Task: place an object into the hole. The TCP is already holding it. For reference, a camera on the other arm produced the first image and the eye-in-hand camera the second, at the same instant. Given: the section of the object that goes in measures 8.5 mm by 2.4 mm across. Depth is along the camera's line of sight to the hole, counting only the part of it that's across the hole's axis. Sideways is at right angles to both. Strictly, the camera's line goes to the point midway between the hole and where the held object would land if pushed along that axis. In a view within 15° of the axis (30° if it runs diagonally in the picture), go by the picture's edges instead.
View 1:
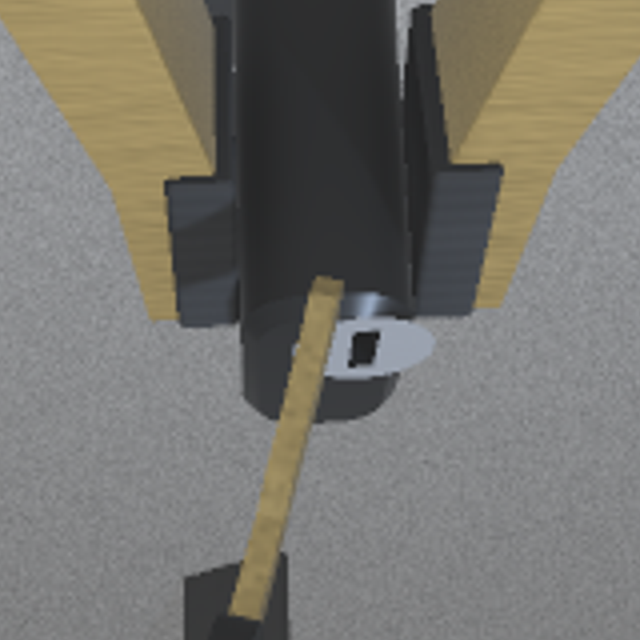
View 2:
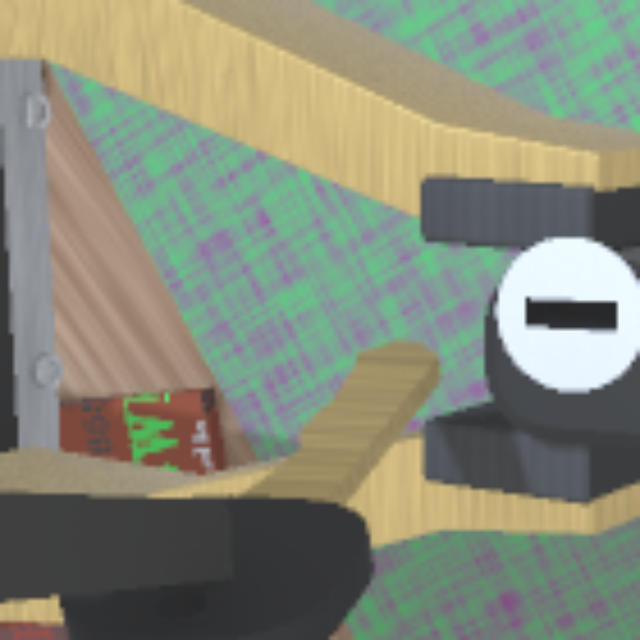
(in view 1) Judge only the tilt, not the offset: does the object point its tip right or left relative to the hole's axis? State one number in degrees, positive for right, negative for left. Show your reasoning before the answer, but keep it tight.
Tip at (329, 285)
30 mm back along its center line: (250, 599)
If it were straight, that would be at (344, 609)
The difference has a component of 92.6 px left
At about 11.7 px/mm, that's 92.6 / 11.7 = 7.9 mm
Its tail end leans asin(7.9 / 30) = 15° that way, so its tip points right
Answer: 15

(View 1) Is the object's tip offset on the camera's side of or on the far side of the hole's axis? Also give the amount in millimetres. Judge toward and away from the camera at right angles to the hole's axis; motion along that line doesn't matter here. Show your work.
View 1: tip at (329, 285), hole at (363, 349)
View 2: tip at (408, 353), hole at (570, 314)
Let g be the gap along the axis, d the offset away from view 1's camera, and s the offset to the right in view 1
s ≈ -3.0 mm
In view 1 it looks -5.9 mm out along the axis: 0.91 g + 0.41 d + 0.01 s = -5.9
In view 2 it looks 15.5 mm out along the axis: 0.31 g - 0.88 d - 0.37 s = 15.5
Solving: g = 0.8 mm, d = -16.1 mm
Answer: 16.1 mm to the camera's side

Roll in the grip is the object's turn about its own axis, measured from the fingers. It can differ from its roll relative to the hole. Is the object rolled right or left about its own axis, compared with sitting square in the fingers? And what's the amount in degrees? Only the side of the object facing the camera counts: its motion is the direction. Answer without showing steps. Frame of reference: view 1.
4° right

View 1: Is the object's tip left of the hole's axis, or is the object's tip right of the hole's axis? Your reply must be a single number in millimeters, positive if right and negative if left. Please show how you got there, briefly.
Tip at (329, 285), hole at (363, 349)
Gap along the axis ≈ 0.8 mm
Pushed straight in, it lands at (329, 277)
Its miss has a component of 30.7 px left
Scale that way ≈ 10.42 px/mm
Offset = 30.7 / 10.42 = 2.9 mm
Answer: -2.9

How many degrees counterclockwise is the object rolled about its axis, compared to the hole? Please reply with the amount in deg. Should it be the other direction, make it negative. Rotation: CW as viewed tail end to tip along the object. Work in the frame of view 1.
1

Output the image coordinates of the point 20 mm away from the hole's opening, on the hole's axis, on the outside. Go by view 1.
(373, 536)

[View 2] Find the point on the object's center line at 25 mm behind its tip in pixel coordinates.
(309, 474)

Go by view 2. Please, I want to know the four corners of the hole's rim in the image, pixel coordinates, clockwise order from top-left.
(525, 297), (616, 302), (616, 331), (525, 326)

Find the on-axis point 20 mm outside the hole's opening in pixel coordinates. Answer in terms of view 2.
(505, 347)

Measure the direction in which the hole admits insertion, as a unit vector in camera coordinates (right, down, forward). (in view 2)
[0.23, -0.22, 0.95]

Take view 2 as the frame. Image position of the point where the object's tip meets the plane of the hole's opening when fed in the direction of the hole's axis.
(411, 351)

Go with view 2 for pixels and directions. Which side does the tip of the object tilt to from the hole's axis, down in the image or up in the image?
Up

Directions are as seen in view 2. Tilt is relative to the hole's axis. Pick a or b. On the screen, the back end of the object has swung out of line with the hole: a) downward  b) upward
a
